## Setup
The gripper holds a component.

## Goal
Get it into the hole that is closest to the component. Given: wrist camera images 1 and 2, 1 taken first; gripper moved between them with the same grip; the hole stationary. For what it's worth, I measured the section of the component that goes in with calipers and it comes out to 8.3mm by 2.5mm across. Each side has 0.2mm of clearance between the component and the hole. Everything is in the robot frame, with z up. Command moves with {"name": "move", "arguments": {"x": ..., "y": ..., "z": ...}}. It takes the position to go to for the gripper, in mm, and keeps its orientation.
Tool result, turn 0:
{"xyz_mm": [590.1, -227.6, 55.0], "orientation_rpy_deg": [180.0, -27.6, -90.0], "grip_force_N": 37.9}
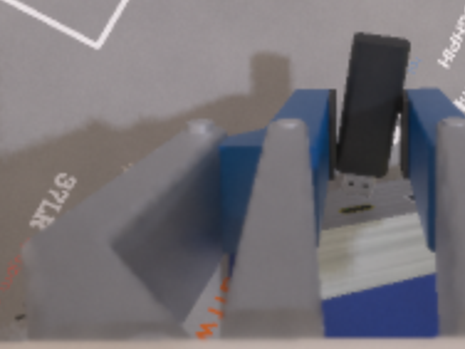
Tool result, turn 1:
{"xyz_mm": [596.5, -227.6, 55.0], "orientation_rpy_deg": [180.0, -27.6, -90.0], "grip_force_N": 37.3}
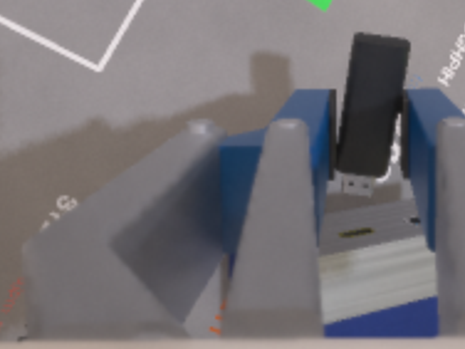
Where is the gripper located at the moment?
[596.5, -227.6, 55.0]
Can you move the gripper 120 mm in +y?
{"name": "move", "arguments": {"x": 596.5, "y": -107.6, "z": 55.0}}
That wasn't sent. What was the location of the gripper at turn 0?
[590.1, -227.6, 55.0]
